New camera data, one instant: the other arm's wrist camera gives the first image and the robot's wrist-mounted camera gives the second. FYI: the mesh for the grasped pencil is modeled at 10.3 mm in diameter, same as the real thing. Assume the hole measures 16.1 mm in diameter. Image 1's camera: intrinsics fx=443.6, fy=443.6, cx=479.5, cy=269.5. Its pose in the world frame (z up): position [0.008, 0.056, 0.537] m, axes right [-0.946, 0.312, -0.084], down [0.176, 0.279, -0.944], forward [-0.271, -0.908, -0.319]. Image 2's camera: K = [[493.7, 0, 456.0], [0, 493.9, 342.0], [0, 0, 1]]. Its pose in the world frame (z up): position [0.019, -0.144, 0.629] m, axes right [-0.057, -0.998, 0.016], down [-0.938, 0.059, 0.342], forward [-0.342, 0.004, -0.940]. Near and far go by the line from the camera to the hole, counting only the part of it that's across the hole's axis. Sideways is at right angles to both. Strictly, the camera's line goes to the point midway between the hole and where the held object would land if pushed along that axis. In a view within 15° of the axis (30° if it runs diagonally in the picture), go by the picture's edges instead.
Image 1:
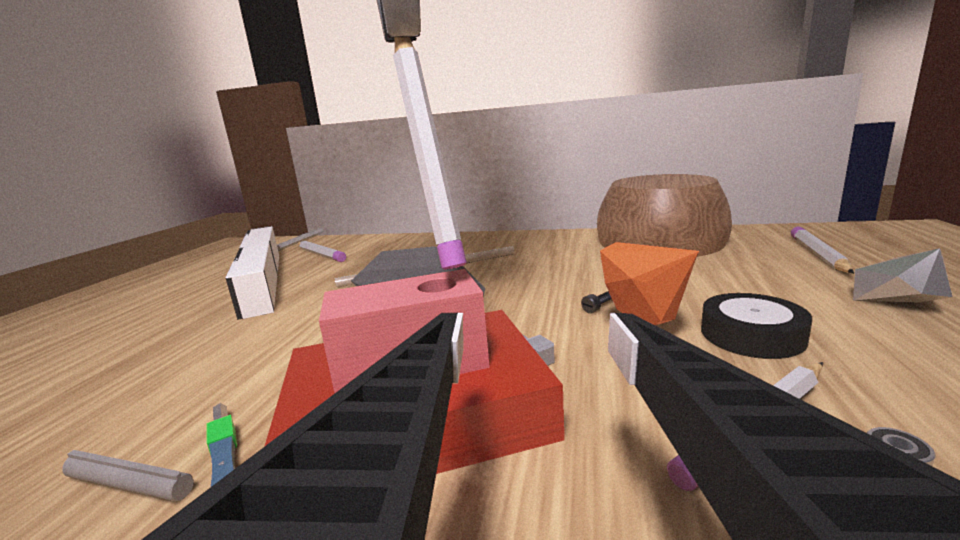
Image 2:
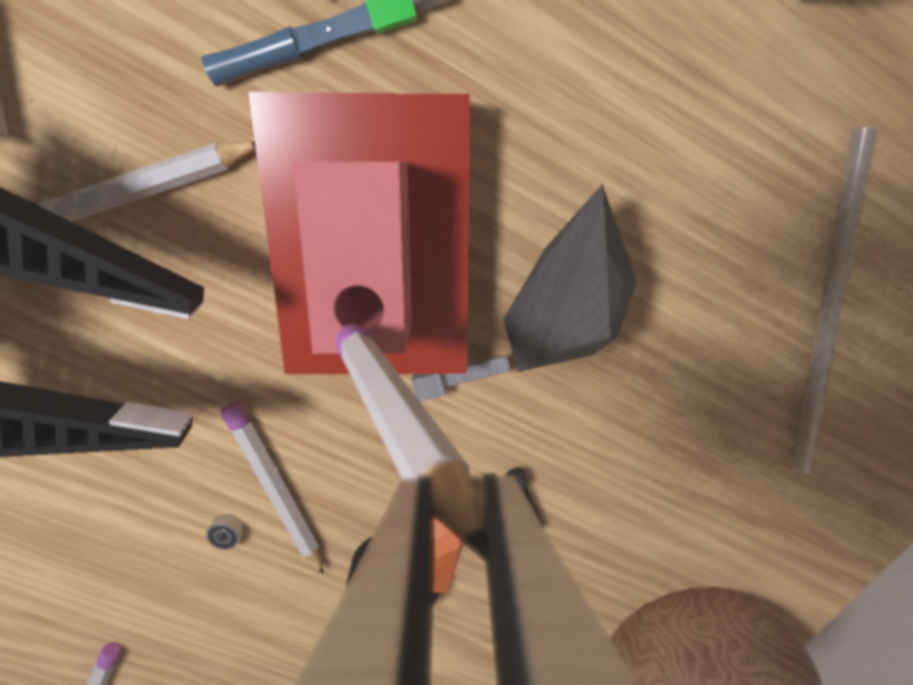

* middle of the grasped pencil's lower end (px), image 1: (454, 267)
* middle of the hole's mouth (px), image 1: (436, 284)
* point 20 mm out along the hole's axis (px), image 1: (430, 237)
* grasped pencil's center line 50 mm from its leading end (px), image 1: (426, 146)
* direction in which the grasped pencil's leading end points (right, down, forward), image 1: [0.22, 0.97, 0.00]
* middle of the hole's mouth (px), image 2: (359, 310)
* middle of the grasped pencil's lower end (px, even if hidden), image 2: (351, 339)
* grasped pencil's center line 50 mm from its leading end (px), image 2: (387, 396)
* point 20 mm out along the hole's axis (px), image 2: (347, 329)
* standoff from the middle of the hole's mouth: 6.7 mm
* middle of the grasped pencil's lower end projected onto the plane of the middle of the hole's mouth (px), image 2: (355, 332)
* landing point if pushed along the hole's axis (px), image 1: (456, 283)
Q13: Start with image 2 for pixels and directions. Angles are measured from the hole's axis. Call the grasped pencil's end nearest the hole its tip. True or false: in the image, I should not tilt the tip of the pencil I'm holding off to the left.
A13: True
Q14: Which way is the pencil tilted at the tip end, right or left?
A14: Left
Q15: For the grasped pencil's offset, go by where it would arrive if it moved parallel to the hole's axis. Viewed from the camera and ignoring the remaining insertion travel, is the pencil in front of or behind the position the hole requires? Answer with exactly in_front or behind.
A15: behind
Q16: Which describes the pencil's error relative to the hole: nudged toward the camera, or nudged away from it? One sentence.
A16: It's nudged away from the camera.
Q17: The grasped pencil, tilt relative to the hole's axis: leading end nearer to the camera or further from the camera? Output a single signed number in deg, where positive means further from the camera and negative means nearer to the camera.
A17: 14
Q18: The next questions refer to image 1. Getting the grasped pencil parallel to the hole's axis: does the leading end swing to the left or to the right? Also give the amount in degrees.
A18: left, 6°
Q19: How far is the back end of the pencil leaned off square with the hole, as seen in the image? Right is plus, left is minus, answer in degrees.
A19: -6°
